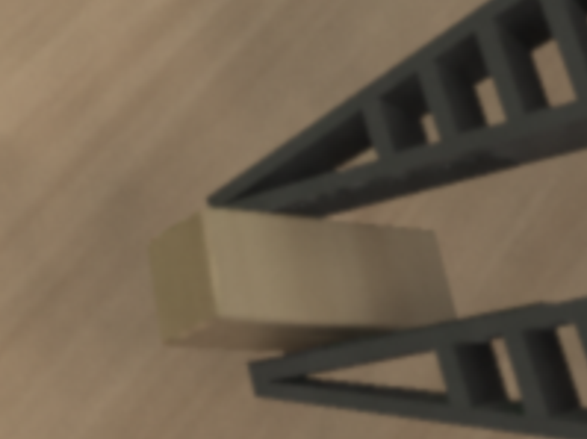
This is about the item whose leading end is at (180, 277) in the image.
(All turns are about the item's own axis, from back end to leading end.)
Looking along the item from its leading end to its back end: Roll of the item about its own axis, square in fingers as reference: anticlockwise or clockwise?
Anticlockwise

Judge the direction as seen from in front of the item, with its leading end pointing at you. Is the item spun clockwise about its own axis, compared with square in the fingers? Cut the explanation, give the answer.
No

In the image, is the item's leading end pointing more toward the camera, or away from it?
Toward

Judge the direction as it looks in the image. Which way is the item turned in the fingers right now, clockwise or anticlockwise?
Anticlockwise
